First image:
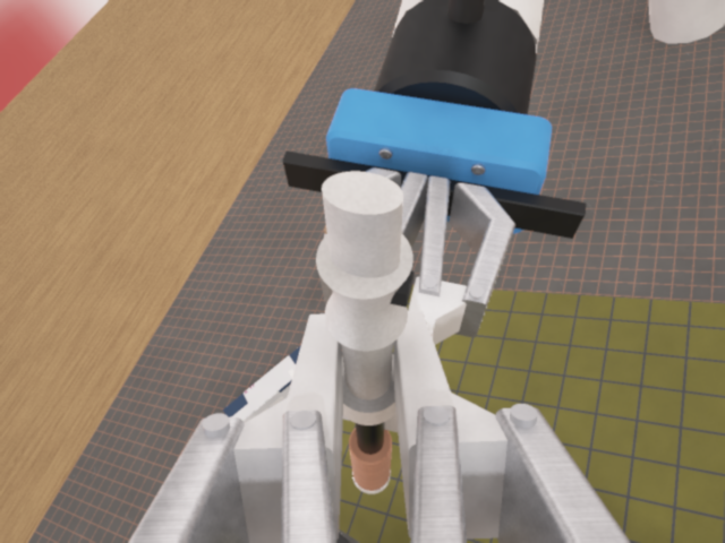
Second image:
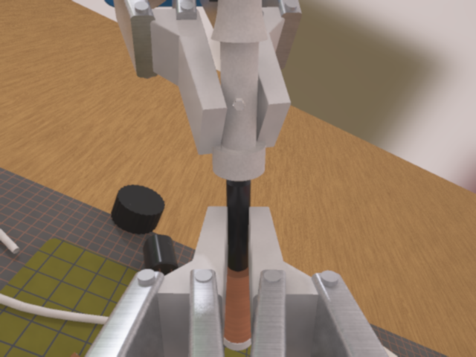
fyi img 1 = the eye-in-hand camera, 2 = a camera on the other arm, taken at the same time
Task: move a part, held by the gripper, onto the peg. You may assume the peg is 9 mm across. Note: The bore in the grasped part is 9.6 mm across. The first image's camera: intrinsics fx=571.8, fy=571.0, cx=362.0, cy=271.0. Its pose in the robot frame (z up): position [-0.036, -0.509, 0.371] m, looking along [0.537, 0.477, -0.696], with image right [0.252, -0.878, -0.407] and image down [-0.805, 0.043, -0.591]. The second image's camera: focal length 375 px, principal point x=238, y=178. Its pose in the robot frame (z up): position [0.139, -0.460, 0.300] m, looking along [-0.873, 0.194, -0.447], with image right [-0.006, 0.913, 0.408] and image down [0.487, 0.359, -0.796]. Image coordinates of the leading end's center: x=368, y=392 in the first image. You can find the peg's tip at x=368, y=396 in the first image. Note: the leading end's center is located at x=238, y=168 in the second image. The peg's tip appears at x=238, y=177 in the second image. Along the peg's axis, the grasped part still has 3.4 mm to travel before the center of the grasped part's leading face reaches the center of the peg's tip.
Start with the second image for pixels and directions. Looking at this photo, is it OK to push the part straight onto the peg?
Yes. It's lined up and straight, so push it straight on.
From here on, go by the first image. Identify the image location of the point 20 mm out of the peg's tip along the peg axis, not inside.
x=368, y=366
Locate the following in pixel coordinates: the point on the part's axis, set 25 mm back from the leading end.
x=367, y=352
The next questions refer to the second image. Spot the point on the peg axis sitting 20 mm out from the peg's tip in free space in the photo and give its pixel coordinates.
x=239, y=124
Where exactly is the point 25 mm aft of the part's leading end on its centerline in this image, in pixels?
x=239, y=99
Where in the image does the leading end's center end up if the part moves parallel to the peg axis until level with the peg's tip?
x=238, y=177
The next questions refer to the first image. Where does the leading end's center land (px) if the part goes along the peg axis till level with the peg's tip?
x=368, y=396
